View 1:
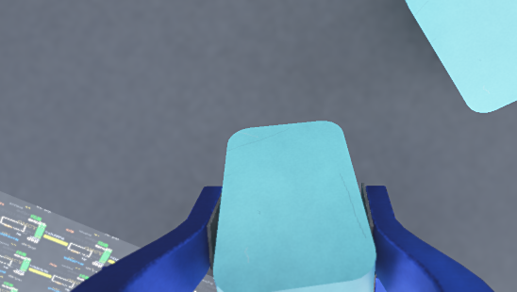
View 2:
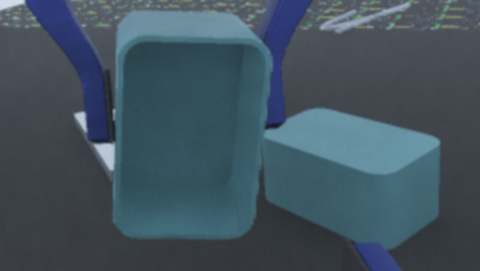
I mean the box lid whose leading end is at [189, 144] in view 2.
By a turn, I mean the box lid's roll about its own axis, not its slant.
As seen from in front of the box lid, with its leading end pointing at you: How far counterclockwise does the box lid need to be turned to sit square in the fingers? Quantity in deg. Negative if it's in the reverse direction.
7.1

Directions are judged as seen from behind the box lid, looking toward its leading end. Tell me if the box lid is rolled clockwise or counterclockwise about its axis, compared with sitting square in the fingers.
counterclockwise

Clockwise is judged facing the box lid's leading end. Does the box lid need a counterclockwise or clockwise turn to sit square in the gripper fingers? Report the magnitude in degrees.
7.1° counterclockwise

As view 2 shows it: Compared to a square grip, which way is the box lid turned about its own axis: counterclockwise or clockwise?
clockwise
